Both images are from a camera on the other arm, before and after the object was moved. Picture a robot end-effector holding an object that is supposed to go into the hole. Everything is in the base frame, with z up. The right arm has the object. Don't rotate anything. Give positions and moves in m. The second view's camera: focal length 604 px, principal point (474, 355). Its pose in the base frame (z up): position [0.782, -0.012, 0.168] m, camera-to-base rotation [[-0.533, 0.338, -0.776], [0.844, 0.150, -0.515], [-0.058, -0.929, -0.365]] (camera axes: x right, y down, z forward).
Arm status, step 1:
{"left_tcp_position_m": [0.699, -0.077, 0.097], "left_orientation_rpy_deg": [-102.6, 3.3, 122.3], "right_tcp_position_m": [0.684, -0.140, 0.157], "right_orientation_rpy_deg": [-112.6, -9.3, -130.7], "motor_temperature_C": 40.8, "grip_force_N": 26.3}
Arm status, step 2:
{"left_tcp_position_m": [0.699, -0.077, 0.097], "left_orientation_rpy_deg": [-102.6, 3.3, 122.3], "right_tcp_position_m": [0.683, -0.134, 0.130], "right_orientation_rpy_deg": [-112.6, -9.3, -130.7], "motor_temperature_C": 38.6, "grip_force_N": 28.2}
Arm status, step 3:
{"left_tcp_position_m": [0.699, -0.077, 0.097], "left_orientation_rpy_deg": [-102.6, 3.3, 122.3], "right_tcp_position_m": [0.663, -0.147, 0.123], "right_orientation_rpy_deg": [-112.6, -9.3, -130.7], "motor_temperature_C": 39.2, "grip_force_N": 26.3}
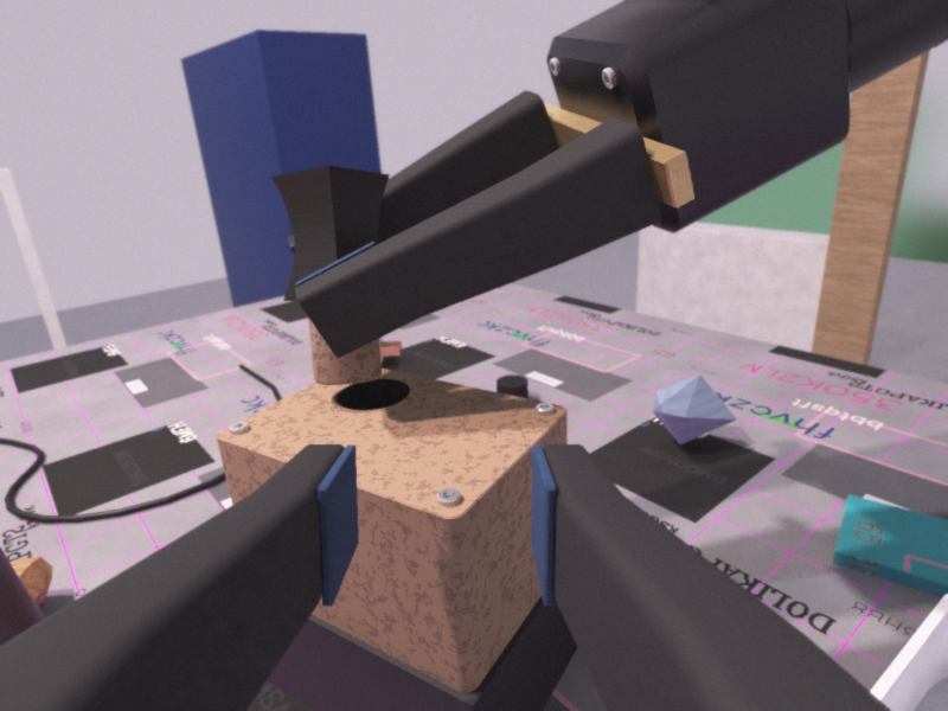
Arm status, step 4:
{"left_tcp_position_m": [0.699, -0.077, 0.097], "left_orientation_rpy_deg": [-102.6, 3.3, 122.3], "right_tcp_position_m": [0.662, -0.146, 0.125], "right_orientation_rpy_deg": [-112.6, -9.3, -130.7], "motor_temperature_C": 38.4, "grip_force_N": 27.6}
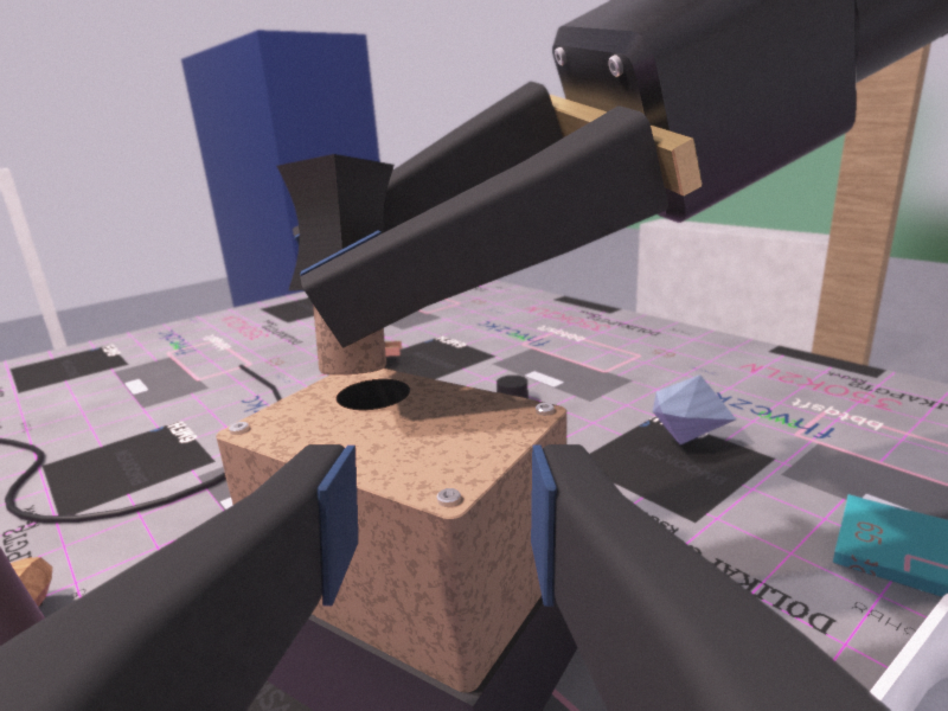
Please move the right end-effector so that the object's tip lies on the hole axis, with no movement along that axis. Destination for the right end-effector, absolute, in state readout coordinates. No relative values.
[0.658, -0.143, 0.125]
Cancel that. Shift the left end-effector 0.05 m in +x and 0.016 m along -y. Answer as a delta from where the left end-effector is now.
[0.050, -0.016, 0.000]
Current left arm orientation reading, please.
[-102.6, 3.3, 122.3]
